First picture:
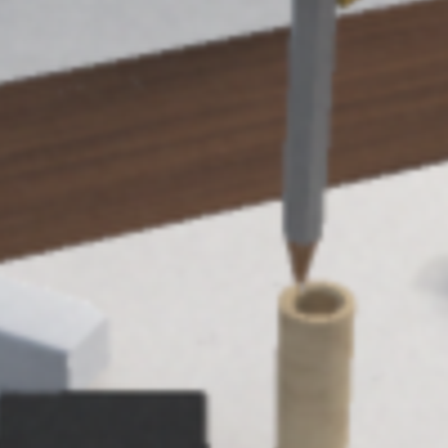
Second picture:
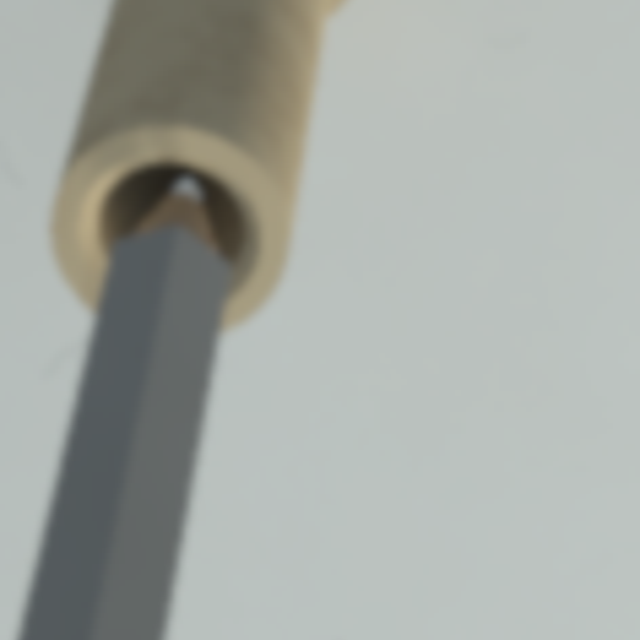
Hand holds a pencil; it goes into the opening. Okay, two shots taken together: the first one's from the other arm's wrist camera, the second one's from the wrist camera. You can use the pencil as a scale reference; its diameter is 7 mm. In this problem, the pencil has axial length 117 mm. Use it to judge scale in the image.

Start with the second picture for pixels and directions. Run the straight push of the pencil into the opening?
No. Shift the pencil 3.2 mm away from the camera. Then slide it straight in.
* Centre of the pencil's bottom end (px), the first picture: (299, 294)
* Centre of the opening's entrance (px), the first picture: (316, 300)
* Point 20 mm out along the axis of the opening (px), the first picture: (320, 193)
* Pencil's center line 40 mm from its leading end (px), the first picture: (310, 71)
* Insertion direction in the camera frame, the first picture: [-0.02, 0.78, 0.62]
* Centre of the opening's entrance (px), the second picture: (170, 235)
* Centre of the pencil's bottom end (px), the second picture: (187, 185)
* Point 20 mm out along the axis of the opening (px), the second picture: (130, 412)
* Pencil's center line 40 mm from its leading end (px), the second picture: (104, 581)
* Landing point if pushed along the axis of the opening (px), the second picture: (187, 183)
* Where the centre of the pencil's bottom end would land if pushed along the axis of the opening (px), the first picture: (299, 295)

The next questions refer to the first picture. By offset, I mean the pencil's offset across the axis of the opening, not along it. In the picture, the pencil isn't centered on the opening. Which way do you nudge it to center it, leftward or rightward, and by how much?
Rightward, 2.9 mm

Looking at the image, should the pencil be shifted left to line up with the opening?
No

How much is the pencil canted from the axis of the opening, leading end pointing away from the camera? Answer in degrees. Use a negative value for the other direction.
0
